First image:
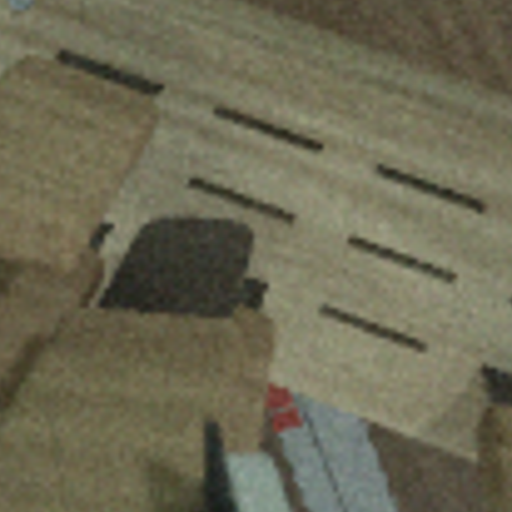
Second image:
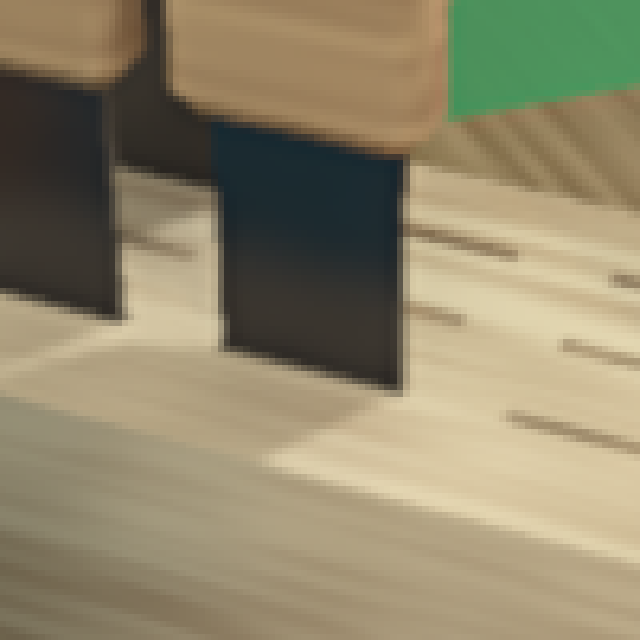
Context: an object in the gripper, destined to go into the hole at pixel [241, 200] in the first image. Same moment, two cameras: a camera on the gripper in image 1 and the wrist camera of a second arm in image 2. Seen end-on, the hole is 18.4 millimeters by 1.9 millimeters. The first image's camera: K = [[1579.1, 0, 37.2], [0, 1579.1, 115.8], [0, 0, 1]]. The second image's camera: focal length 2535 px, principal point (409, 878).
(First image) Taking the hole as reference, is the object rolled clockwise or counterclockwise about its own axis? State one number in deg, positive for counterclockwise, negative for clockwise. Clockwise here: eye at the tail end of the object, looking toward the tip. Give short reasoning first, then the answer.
Across its tip, its midline runs from (167, 217) to (238, 221)
Matched to the hole, that would run from (169, 206) to (236, 232)
So it's rolled about 18° counterclockwise
Answer: 18
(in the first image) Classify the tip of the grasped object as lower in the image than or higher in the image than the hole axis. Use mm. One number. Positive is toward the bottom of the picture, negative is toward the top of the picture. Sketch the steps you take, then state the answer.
Tip at (203, 219), hole at (241, 200)
Gap along the axis ≈ 14.6 mm
Pushed straight in, it lands at (211, 196)
Its miss has a component of 2.1 px toward the top of the picture
Scale that way ≈ 5.87 px/mm
Offset = 2.1 / 5.87 = 0.4 mm
Answer: -0.4
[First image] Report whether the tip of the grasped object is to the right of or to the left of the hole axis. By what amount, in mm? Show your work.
Tip at (203, 219), hole at (241, 200)
Gap along the axis ≈ 14.6 mm
Pushed straight in, it lands at (211, 196)
Its miss has a component of 30.1 px left
Scale that way ≈ 6.08 px/mm
Offset = 30.1 / 6.08 = 5.0 mm
Answer: 5.0 mm left
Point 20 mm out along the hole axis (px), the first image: (232, 232)
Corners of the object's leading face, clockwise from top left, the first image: (167, 215), (238, 220), (238, 223), (167, 218)
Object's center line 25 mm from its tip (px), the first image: (184, 264)
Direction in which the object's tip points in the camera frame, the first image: [0.21, -0.19, 0.96]
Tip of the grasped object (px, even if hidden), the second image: (316, 145)
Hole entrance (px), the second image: (372, 298)
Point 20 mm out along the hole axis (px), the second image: (372, 92)
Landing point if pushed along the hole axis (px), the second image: (318, 293)
